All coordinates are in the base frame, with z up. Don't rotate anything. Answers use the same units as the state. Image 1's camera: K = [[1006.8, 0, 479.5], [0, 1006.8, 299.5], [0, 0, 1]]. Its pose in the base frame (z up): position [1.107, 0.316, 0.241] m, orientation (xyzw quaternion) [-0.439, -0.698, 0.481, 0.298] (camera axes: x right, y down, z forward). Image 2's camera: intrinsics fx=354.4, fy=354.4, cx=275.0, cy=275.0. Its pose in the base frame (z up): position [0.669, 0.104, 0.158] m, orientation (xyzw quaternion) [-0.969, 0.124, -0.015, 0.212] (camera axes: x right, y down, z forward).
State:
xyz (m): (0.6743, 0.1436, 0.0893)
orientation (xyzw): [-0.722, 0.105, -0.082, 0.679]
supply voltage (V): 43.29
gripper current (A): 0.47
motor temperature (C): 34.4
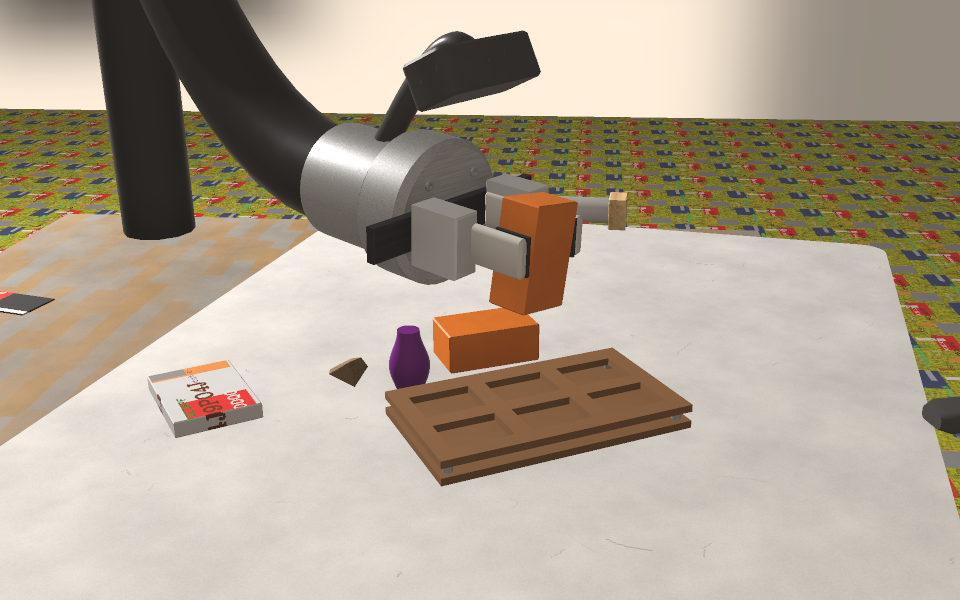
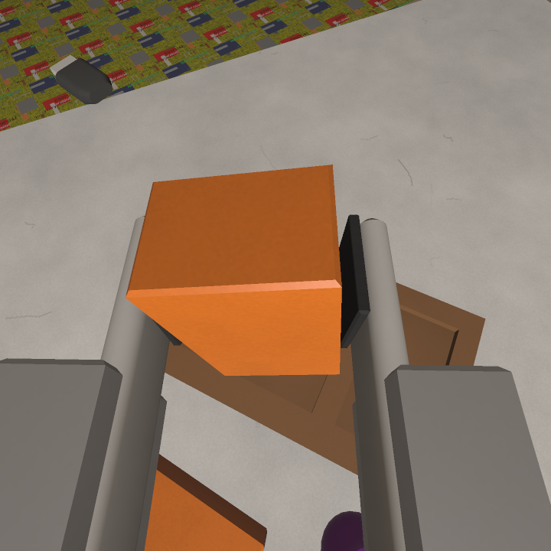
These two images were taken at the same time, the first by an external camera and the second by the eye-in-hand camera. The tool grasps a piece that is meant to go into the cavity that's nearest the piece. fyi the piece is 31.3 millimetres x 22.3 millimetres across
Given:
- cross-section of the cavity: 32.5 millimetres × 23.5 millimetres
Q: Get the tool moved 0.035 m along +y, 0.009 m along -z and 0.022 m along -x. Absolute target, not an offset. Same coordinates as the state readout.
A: (0.6523, 0.1786, 0.0803)
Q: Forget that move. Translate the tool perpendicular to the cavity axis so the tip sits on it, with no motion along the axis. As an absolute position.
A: (0.6757, 0.1429, 0.0893)
